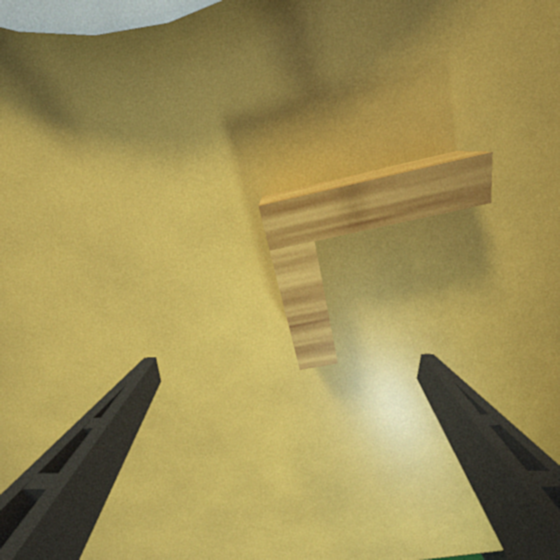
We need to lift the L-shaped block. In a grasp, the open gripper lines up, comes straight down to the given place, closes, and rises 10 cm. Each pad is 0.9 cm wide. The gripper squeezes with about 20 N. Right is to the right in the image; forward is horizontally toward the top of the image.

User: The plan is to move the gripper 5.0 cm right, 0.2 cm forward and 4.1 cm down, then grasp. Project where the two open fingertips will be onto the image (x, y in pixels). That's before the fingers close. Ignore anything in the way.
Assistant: (317, 302) and (504, 299)

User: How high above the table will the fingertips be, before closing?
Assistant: 1.1 cm

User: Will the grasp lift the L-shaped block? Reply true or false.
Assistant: false
